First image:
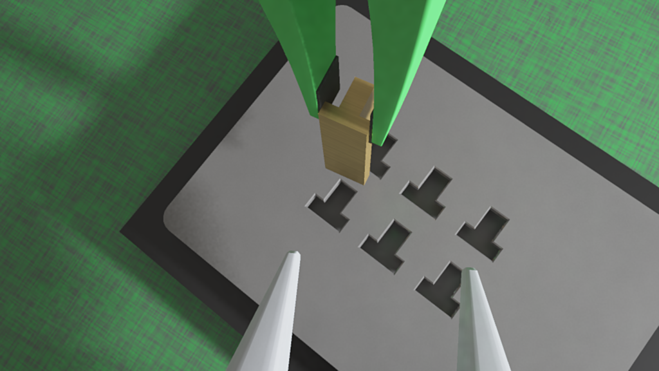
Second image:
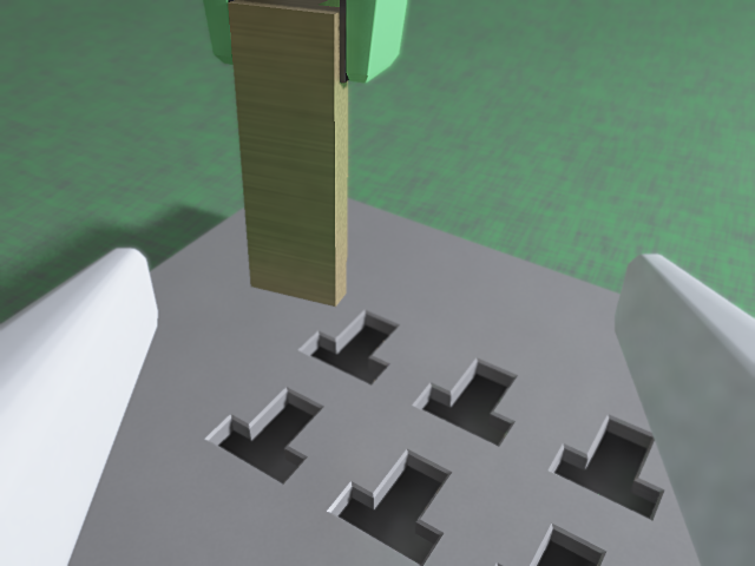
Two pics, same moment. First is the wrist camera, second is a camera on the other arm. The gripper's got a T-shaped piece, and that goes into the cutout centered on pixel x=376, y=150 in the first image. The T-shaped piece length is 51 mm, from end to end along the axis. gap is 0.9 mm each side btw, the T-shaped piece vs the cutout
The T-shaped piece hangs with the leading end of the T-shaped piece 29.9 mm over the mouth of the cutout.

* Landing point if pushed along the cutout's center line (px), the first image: (356, 175)
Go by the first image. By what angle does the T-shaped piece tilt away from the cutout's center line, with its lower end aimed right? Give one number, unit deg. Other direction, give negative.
-2.2
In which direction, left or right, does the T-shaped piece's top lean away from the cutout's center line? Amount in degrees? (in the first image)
Right, 2.2°
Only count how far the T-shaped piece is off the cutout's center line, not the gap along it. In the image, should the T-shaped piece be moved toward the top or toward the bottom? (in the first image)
Top
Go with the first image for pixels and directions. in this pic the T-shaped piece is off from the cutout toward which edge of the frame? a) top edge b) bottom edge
b
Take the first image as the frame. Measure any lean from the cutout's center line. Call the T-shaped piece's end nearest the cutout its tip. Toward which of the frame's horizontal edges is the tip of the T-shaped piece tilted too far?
Toward the bottom edge
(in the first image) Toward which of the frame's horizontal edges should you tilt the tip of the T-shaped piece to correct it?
Toward the top edge
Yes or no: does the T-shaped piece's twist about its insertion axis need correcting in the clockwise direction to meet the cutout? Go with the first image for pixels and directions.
Yes
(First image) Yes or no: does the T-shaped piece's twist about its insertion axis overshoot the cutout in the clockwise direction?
No
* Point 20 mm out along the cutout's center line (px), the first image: (376, 137)
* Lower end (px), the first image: (353, 158)
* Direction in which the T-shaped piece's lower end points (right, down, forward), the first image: [0.04, 0.32, 0.95]
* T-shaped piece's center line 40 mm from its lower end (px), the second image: (307, 67)
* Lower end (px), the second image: (312, 274)
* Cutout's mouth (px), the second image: (358, 341)
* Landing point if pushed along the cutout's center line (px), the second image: (320, 380)
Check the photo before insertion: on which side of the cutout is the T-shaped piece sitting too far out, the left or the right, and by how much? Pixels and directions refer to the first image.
The left, 9 mm
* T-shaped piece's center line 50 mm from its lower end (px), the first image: (353, 103)
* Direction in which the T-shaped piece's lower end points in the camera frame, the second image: [-0.03, 0.85, 0.53]
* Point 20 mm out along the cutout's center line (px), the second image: (357, 274)
